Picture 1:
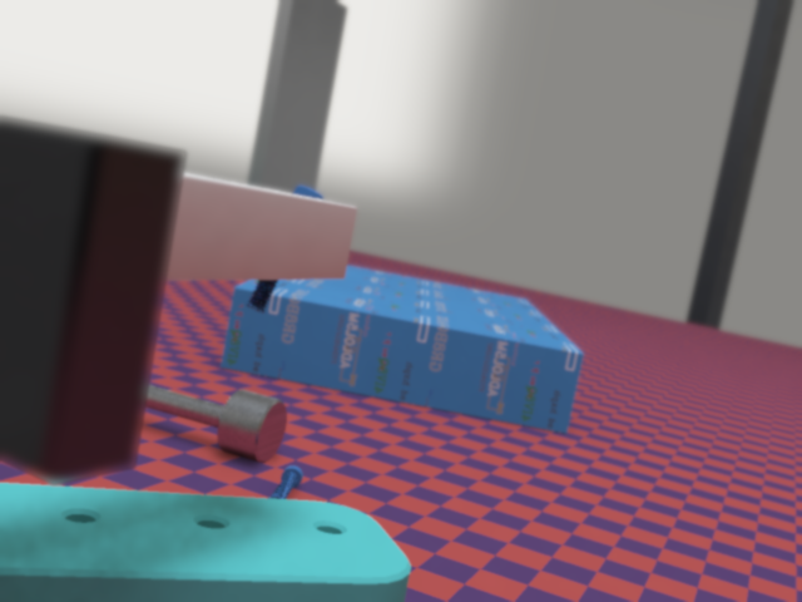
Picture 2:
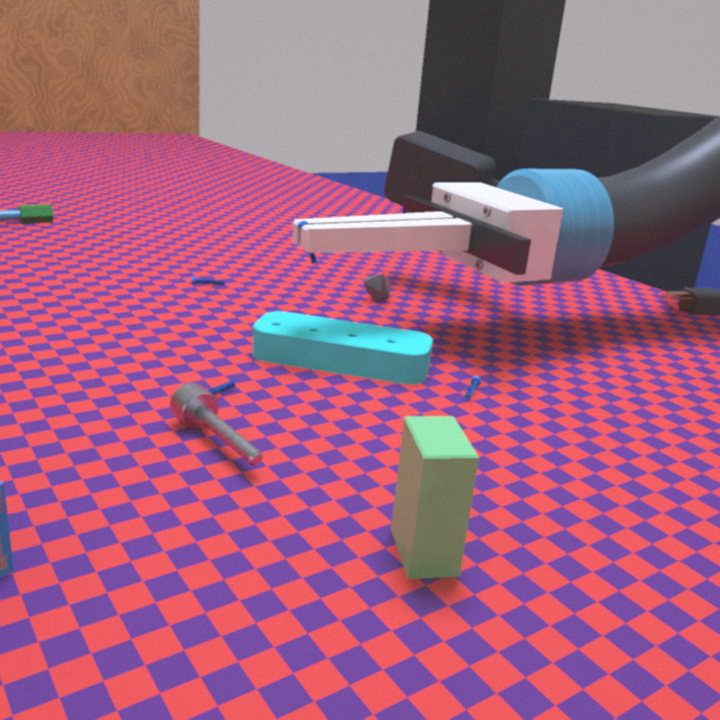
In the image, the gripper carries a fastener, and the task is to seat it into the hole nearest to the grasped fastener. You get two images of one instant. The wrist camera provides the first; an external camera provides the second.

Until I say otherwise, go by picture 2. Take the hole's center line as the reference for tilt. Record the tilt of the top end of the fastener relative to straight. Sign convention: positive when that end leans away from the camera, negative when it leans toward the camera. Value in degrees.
-4°
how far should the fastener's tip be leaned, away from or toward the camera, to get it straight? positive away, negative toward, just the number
-4°
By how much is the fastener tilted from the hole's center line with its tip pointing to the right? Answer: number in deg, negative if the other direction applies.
+19
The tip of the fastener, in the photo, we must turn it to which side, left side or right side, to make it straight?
left
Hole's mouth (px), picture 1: [211, 521]
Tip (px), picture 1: [254, 309]
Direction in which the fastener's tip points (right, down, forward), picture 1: [-0.41, 0.90, -0.15]
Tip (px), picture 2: [314, 262]
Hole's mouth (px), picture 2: [313, 329]
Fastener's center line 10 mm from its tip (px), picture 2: [308, 242]
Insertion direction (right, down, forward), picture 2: [-0.08, 0.92, 0.38]
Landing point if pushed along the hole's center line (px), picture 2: [310, 329]
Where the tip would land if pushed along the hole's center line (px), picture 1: [218, 518]
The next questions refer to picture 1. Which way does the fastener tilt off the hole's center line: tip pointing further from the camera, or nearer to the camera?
Nearer
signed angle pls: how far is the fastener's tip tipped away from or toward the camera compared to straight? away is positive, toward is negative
-12°
